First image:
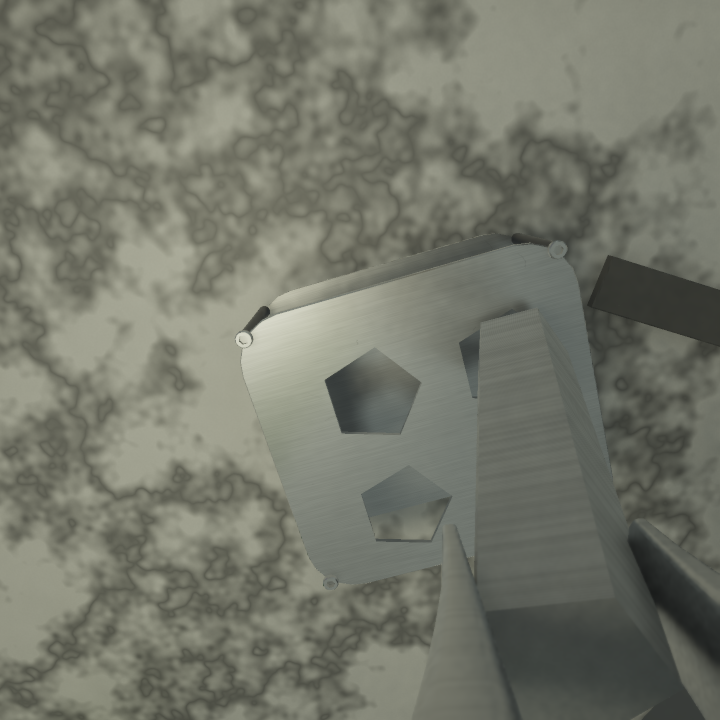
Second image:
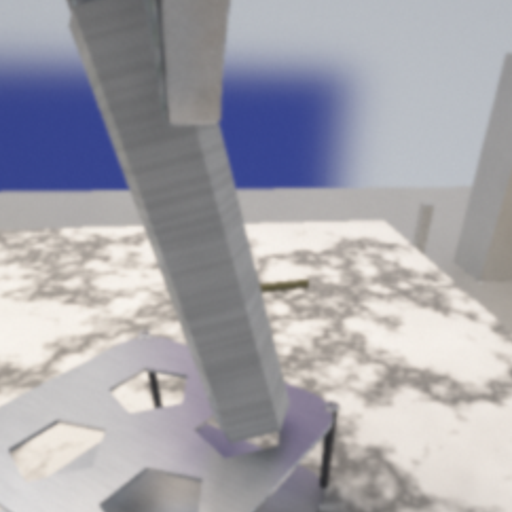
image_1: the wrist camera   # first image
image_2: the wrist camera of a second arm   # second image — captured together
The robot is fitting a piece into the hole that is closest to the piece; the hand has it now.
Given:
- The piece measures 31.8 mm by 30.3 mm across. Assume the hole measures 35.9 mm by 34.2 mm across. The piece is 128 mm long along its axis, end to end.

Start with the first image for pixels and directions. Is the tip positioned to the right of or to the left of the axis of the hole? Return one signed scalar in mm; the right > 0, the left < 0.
+2.7

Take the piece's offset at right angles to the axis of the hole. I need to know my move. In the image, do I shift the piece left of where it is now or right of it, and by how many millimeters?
Left of it, 2.7 mm

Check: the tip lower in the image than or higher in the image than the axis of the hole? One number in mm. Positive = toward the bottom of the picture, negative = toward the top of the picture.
-4.9

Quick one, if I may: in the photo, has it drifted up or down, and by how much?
Up, 4.9 mm

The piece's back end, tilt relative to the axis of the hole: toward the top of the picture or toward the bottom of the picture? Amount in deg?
7.5° down

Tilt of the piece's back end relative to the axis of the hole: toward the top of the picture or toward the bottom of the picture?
down

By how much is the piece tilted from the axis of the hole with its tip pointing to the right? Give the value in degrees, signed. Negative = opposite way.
+12.1

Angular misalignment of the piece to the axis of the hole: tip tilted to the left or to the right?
right

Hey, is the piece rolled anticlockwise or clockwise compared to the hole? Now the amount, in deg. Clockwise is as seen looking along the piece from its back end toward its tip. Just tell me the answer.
14.4° clockwise

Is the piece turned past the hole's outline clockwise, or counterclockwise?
clockwise

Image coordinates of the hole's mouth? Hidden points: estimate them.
x=506, y=359

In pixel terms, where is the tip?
x=518, y=349

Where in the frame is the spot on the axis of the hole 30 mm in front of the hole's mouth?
x=531, y=386

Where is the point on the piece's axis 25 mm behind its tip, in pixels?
x=522, y=380

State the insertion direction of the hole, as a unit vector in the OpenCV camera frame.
[-0.01, -0.28, 0.96]

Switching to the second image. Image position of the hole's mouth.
x=240, y=428

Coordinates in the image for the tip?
x=253, y=418

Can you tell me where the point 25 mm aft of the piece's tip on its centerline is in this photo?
x=236, y=365

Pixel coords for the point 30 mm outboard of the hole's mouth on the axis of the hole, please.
x=237, y=366

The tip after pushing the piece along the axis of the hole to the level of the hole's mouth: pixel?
x=253, y=426

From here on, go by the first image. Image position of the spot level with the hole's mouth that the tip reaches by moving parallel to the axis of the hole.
x=514, y=346
